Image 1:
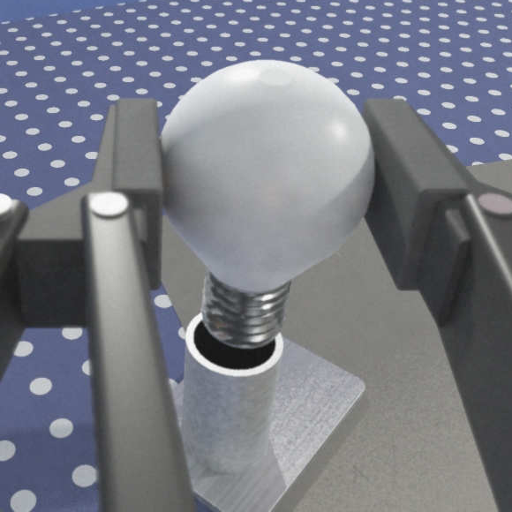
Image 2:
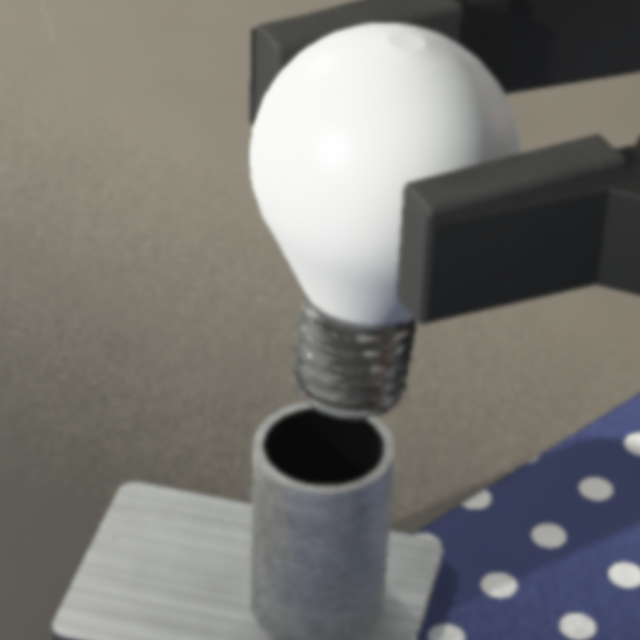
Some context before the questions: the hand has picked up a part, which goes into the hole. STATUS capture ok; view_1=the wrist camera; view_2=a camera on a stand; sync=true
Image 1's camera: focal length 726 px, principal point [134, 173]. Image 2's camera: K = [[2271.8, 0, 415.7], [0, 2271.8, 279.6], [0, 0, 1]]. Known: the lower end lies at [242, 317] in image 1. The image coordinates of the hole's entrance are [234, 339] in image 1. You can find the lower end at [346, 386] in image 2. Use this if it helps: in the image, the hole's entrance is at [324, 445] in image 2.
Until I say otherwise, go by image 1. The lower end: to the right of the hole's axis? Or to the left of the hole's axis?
Right
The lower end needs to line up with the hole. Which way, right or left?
Left
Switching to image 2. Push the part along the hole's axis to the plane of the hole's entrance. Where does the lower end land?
[344, 437]
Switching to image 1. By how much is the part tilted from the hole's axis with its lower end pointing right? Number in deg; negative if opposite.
-1
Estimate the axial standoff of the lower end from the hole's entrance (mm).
10 mm
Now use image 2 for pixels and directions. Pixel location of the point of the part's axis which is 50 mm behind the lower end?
[398, 85]
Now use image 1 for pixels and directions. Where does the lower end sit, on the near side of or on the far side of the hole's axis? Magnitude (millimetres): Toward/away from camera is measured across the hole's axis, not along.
Near side, 3 mm
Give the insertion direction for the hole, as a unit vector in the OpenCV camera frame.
[0.00, 0.85, 0.53]
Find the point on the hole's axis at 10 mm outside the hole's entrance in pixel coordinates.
[237, 304]
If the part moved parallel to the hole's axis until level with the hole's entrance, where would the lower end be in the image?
[238, 351]
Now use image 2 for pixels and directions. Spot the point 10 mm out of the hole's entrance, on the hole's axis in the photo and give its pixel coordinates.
[326, 392]
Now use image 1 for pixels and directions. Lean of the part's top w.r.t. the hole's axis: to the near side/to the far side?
Near side
